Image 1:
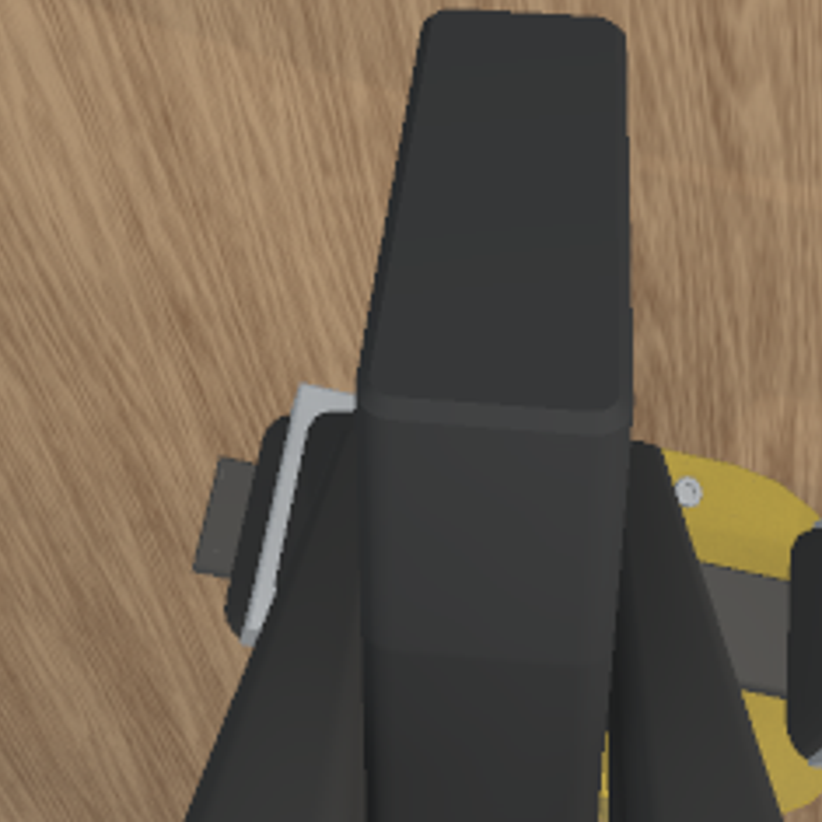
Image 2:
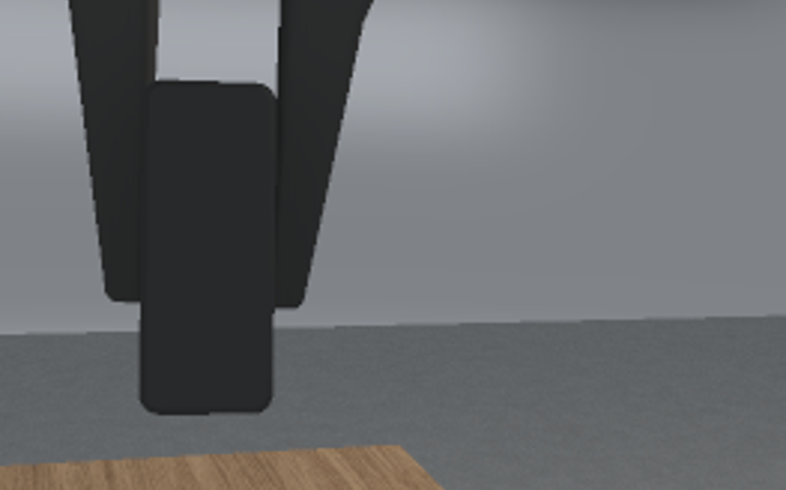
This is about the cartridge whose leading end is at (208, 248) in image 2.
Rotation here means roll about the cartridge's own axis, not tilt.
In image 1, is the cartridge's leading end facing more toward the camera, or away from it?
Away

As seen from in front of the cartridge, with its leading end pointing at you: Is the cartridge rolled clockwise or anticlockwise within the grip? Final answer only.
Anticlockwise
